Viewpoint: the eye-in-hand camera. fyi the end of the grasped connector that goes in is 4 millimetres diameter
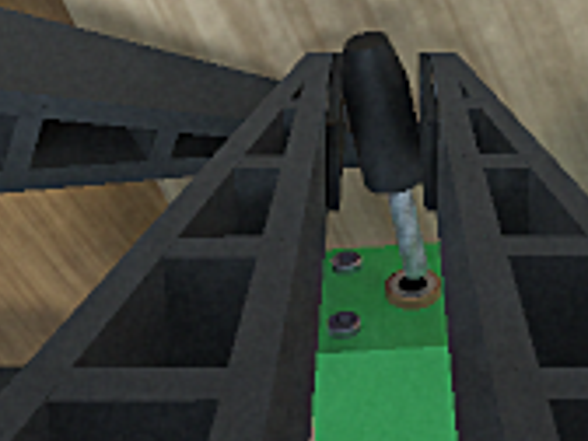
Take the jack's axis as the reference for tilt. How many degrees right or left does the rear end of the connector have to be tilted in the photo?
7° right.
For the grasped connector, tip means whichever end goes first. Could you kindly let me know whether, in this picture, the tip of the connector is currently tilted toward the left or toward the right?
The tip is tilted toward the right.
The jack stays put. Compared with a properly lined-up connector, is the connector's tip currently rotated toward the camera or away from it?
The tip is rotated 3° away from the camera.
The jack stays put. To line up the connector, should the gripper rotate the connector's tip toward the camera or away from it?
Rotate the tip 3° toward the camera.
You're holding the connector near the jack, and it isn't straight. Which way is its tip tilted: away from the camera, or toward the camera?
away
